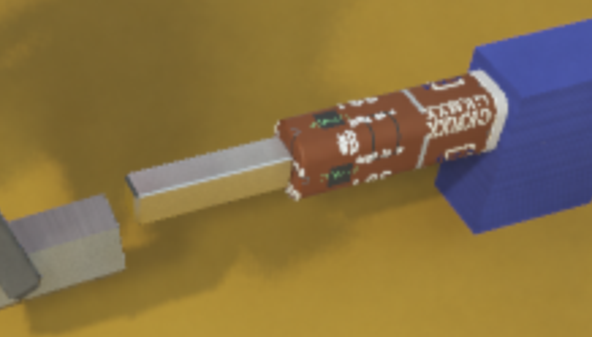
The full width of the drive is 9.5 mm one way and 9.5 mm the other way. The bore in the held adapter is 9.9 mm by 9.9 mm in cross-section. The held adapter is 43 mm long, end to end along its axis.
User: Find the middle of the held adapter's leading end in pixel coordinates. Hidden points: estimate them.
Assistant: [111, 234]

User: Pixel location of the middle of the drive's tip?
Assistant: [129, 200]

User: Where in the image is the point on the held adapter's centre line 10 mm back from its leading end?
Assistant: [73, 246]

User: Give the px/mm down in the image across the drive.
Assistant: 4.1

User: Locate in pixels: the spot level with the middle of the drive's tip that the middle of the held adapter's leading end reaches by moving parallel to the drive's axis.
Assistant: [146, 225]

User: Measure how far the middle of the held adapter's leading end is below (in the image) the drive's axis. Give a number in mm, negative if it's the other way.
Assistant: 6.9

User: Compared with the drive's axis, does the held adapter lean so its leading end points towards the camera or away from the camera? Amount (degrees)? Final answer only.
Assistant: 1° towards

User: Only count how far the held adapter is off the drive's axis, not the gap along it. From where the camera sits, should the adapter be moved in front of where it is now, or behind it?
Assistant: behind

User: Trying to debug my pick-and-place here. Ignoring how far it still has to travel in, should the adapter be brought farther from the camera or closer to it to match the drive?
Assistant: Farther

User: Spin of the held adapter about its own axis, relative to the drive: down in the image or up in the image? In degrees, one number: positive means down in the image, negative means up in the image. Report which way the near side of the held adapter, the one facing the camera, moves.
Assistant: 9

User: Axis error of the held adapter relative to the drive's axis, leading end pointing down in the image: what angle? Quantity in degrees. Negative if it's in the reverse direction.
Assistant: -2
